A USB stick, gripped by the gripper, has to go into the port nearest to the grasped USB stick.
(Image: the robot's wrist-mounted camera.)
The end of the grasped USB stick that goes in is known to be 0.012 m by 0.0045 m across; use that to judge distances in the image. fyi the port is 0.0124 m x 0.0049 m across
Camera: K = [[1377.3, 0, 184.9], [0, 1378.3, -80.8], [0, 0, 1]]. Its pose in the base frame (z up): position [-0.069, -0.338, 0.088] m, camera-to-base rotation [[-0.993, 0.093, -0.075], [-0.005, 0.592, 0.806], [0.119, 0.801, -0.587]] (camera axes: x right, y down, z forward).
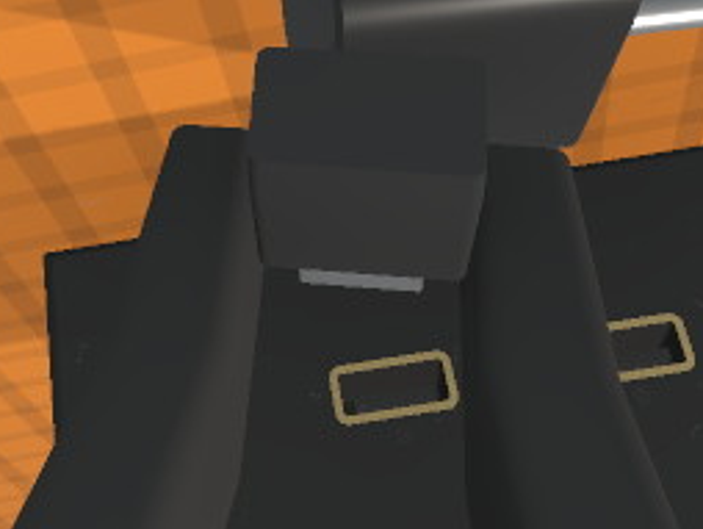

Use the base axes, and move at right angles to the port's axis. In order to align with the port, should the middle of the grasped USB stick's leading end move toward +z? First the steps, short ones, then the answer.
Move to the right ≈ 3.0 mm, along [-0.98, -0.13, 0.17]
Move away from the viewer ≈ -3.0 mm, along [-0.17, -0.02, -0.99]
z: 3.0 × 0.17 + -3.0 × -0.99 = 3.5 mm
Answer: Yes

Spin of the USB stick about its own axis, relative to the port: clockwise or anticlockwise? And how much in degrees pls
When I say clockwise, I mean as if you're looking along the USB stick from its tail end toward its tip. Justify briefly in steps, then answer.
Across its tip, its midline runs from (301, 261) to (421, 270)
Matched to the port, that would run from (302, 275) to (420, 256)
So it's rolled about 13° clockwise
Answer: 13 deg clockwise

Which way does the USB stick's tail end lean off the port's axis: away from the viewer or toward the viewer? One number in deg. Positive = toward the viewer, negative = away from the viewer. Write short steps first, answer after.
If it were straight, the USB stick would be seen about 21° from end-on
It's seen about 19° from end-on
Its tail end leans 21 - 19 = 2° toward the viewer, so its tip points away from the viewer
Answer: 2

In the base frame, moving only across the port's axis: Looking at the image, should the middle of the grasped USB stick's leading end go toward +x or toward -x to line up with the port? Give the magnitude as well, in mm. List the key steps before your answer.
Move to the right ≈ 3.0 mm, along [-0.98, -0.13, 0.17]
Move away from the viewer ≈ -3.0 mm, along [-0.17, -0.02, -0.99]
x: 3.0 × -0.98 + -3.0 × -0.17 = -2.4 mm
Answer: 2.4 mm -x

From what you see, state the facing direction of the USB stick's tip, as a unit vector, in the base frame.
[-0.10, 0.99, -0.04]

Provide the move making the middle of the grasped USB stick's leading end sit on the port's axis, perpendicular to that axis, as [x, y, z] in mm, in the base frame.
[-2.5, -0.3, 3.5]

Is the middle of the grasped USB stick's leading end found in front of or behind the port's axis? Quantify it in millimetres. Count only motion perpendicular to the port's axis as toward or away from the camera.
3.0 mm behind

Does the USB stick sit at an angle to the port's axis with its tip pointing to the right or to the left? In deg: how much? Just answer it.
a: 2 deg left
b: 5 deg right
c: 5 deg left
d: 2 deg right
a

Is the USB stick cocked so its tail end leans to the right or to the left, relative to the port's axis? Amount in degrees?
2 deg right

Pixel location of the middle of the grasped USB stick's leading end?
(361, 266)

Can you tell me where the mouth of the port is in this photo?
(393, 387)

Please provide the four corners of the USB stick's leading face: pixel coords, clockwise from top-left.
(302, 239), (422, 248), (421, 292), (299, 283)

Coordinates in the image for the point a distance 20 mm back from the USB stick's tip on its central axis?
(364, 188)

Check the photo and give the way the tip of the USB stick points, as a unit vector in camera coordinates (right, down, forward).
[0.09, 0.55, 0.83]

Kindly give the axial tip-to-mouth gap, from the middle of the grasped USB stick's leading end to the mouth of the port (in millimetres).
30.0

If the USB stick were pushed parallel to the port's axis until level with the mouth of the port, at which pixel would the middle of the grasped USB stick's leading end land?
(366, 360)

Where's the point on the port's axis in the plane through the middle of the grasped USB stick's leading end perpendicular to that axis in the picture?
(392, 295)

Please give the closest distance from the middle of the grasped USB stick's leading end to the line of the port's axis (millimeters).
4.3
